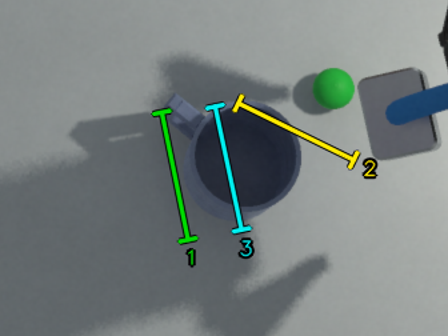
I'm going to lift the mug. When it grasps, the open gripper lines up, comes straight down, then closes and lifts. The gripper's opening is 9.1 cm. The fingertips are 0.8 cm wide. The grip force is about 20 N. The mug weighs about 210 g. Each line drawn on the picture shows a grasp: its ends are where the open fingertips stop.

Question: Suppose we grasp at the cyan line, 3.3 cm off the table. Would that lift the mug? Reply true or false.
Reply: true
